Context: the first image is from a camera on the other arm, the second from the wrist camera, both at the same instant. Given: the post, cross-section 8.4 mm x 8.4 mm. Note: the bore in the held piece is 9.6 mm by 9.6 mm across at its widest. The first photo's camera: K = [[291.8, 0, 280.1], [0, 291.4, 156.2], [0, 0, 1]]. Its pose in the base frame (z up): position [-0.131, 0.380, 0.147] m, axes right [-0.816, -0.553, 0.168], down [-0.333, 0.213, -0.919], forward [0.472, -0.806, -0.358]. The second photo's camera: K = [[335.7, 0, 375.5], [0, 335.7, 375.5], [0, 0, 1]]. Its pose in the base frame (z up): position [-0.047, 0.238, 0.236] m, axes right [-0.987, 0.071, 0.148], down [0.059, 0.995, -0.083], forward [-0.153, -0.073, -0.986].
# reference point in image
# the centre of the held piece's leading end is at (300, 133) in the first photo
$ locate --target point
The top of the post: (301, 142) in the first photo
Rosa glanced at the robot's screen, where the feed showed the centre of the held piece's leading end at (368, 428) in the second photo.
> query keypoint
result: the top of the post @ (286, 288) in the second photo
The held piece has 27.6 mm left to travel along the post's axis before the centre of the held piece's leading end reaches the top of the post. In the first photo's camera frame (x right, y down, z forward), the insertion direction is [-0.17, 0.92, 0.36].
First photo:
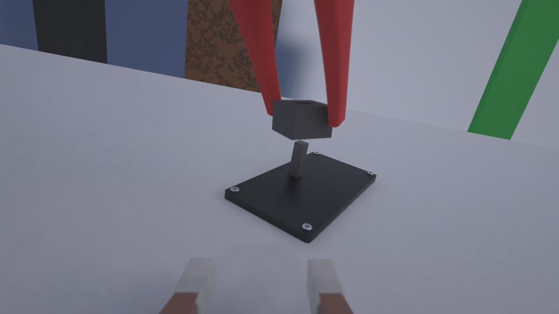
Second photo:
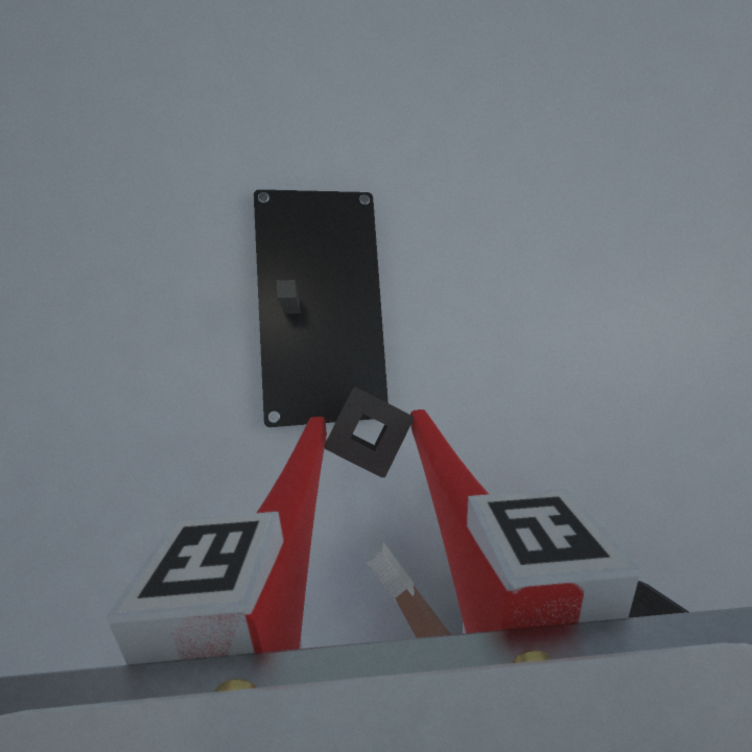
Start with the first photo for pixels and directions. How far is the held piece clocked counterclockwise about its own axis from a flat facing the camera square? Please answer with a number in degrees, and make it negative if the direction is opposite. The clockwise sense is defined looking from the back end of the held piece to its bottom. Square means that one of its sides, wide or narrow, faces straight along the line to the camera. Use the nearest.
31
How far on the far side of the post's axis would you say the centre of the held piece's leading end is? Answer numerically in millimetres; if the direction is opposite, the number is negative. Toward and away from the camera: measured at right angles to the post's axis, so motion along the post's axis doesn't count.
-72.9
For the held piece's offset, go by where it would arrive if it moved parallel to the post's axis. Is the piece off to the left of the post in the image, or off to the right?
It's off to the left.
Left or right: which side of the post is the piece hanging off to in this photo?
left
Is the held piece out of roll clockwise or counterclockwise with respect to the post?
clockwise
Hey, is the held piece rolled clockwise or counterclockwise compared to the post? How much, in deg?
clockwise, 31°
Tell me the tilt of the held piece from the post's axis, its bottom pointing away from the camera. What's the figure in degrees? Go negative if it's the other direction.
-3
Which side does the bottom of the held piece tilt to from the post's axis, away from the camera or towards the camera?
towards
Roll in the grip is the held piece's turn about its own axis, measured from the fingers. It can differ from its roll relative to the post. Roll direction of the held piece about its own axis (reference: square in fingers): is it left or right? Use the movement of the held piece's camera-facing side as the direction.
left
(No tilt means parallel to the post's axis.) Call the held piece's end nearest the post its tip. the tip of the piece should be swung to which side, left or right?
left
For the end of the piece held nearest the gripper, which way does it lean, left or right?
left
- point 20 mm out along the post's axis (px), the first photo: (306, 118)
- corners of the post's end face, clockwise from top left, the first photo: (294, 141), (299, 140), (308, 143), (303, 145)
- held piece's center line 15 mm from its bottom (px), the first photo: (303, 104)
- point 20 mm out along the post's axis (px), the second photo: (280, 272)
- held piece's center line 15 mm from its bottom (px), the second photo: (369, 432)
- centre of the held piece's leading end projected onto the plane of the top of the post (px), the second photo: (361, 424)
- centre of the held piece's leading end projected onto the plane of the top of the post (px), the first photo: (291, 180)
